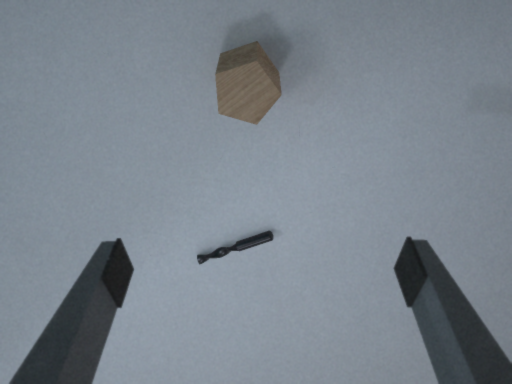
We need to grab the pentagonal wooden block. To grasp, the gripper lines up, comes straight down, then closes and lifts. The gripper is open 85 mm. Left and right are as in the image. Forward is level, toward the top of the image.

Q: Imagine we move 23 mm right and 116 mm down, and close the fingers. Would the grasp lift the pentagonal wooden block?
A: No
